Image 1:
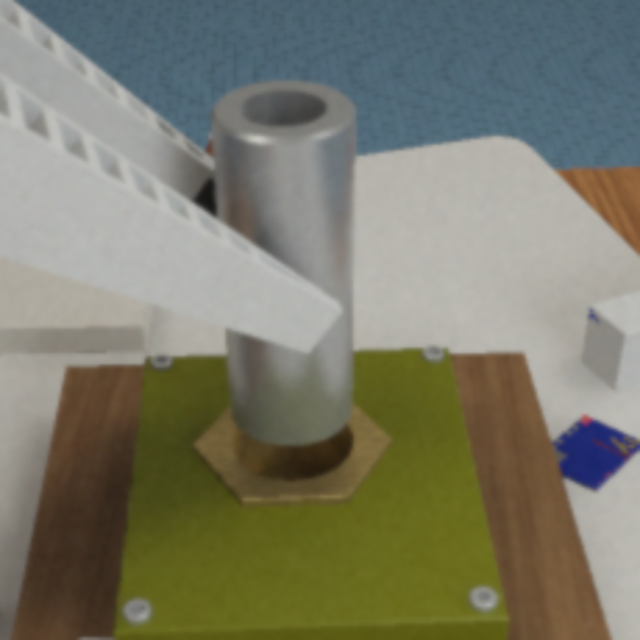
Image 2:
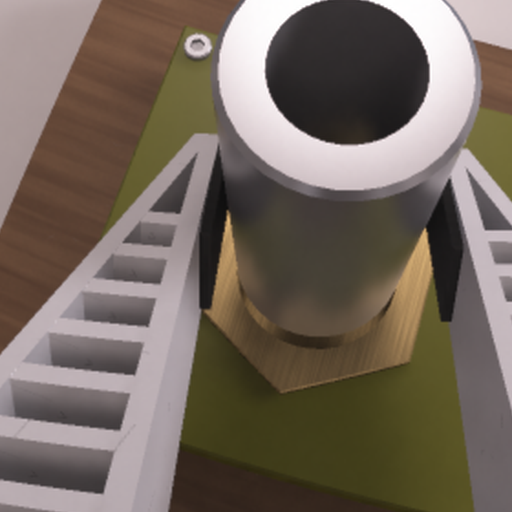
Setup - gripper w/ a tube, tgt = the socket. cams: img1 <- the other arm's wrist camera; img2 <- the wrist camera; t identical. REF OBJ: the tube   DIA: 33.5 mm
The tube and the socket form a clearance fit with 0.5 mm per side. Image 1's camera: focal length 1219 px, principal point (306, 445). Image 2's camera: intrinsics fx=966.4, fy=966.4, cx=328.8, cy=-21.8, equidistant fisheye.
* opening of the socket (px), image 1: (292, 440)
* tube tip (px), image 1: (291, 407)
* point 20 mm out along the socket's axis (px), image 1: (291, 382)
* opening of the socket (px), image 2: (317, 270)
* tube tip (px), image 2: (319, 256)
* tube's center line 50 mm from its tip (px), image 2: (332, 171)
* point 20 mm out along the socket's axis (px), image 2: (321, 245)
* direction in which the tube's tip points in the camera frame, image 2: [-0.05, 0.53, 0.85]
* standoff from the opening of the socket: 11.7 mm
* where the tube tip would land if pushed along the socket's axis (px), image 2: (316, 270)
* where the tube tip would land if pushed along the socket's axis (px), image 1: (292, 440)
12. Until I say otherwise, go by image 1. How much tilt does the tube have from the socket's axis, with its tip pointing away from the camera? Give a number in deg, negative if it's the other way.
0
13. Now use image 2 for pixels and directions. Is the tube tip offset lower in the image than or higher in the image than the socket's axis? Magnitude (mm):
0.0 mm
